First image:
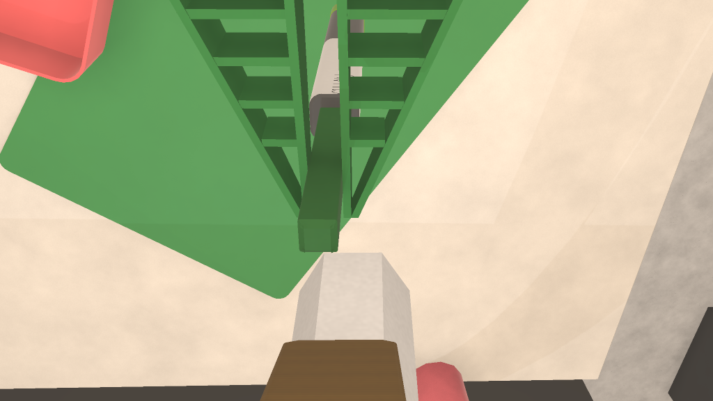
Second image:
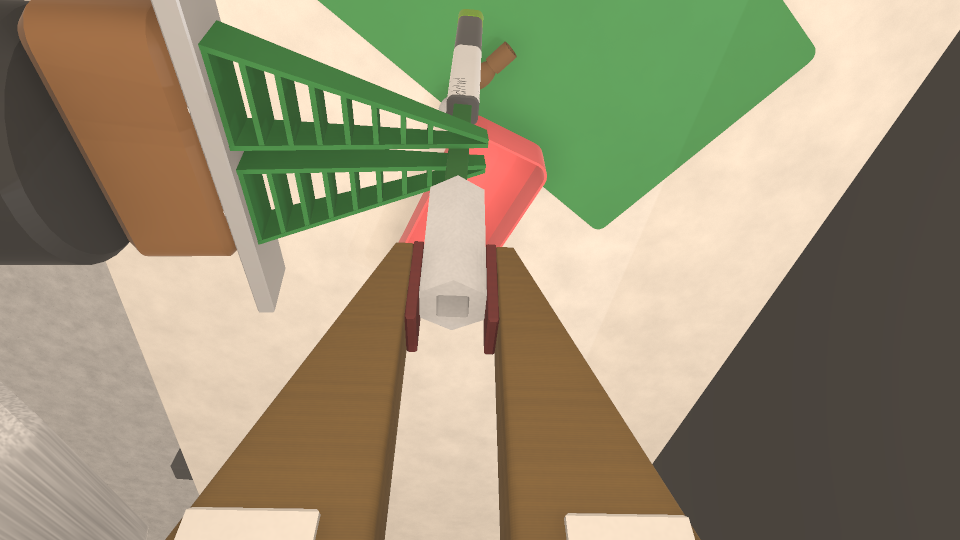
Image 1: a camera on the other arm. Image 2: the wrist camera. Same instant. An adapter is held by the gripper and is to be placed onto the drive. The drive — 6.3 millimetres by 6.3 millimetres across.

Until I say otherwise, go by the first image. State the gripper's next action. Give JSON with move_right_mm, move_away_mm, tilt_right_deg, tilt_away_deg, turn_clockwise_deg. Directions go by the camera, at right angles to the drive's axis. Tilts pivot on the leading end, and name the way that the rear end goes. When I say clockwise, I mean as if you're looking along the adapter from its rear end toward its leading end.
{"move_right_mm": -6.3, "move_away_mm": -0.2, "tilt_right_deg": 0, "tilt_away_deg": -1, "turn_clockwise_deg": 1}

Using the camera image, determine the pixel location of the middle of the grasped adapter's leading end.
(354, 289)

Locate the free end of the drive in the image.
(317, 239)

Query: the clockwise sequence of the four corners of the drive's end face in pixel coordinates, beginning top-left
(300, 225), (333, 226), (334, 253), (301, 252)

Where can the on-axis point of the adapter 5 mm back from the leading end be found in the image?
(353, 313)

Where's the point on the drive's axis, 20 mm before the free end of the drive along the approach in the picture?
(305, 326)

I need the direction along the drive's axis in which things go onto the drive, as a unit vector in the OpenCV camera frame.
[0.02, -0.51, 0.86]

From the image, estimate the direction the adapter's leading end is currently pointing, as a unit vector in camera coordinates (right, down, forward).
[0.02, -0.53, 0.85]

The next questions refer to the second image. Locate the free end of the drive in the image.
(454, 193)

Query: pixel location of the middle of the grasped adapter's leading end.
(456, 200)

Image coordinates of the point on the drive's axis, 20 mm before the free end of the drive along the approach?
(450, 239)

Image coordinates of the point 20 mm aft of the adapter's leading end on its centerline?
(454, 252)

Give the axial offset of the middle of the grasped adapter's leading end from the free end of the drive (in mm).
11.4

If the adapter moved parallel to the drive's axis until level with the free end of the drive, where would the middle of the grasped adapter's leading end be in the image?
(459, 175)

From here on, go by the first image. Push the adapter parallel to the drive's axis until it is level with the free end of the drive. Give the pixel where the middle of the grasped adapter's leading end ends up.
(356, 244)
